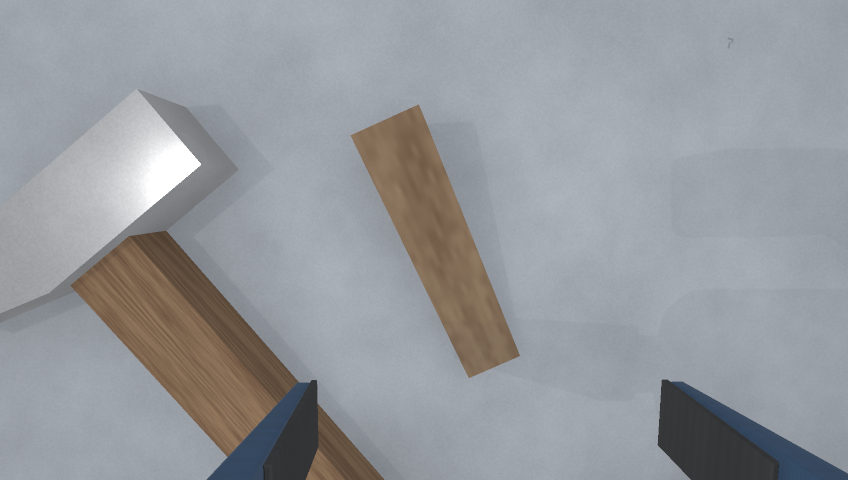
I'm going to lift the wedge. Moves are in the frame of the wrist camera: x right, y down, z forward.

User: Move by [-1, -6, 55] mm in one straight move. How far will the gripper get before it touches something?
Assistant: All the way
